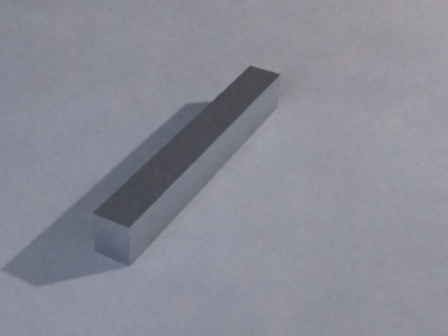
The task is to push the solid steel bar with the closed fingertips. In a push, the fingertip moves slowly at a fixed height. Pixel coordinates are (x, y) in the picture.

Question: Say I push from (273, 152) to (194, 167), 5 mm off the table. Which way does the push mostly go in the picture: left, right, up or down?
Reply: left

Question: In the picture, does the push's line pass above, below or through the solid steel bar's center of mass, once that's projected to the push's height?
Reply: Through it

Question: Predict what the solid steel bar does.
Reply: It slides along with almost no turn.
